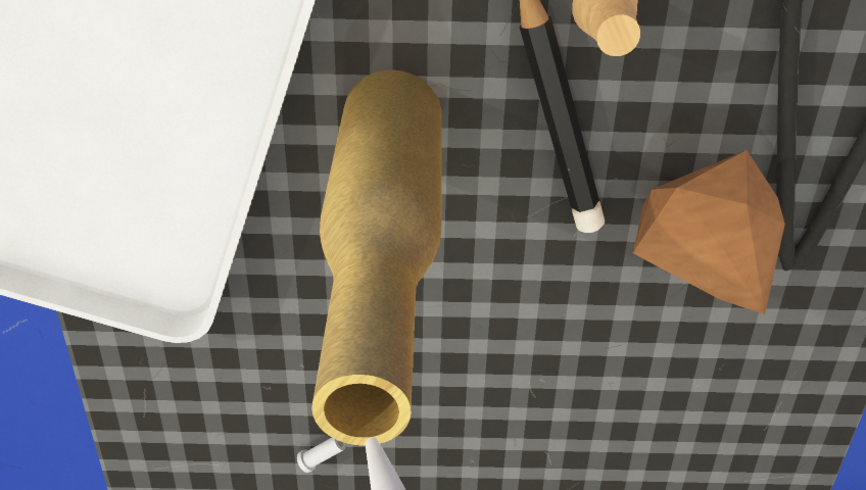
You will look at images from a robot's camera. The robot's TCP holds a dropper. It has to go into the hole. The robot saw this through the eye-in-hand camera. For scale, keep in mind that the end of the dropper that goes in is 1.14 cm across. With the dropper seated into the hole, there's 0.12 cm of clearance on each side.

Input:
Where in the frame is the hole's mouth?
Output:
[361, 411]

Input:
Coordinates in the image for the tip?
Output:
[371, 442]

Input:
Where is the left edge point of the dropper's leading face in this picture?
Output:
[365, 443]

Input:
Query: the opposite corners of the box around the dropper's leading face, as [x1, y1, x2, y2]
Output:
[365, 437, 378, 447]

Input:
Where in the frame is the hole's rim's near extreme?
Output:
[364, 383]

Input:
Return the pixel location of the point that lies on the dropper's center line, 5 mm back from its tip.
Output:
[378, 461]

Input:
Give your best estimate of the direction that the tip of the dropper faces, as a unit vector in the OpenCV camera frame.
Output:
[-0.27, -0.45, 0.85]

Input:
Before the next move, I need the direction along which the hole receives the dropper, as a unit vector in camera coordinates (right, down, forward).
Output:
[0.01, -0.56, 0.83]

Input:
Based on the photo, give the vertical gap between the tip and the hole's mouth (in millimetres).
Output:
9.3

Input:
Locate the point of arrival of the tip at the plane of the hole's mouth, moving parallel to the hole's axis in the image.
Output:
[375, 404]

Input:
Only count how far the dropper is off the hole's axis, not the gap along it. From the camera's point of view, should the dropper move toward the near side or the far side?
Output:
Toward the far side.

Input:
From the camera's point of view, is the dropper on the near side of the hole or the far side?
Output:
The near side.

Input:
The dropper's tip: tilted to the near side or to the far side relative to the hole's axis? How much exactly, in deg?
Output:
8° to the far side

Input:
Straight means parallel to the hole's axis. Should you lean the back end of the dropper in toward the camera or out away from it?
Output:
away

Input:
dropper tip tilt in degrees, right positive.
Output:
-16

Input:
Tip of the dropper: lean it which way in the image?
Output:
Right
